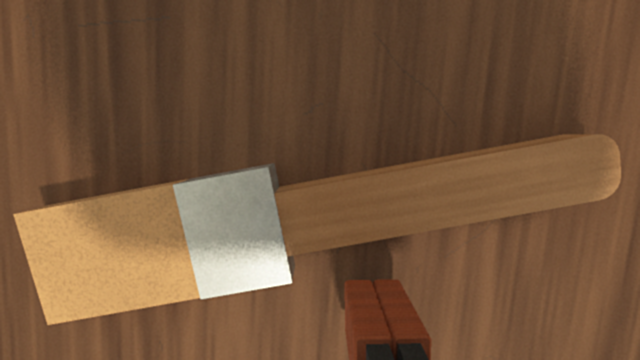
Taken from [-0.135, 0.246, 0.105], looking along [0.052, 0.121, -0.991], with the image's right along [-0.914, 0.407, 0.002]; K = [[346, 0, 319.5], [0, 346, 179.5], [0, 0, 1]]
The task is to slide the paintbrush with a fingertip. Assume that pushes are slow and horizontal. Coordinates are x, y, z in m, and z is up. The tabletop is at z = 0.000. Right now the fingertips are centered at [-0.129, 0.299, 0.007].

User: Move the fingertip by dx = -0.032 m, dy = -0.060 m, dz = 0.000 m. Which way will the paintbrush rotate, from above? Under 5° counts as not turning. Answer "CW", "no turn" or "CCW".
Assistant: CCW

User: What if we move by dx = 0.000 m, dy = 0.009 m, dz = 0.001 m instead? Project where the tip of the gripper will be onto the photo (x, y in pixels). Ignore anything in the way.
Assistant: [382, 333]
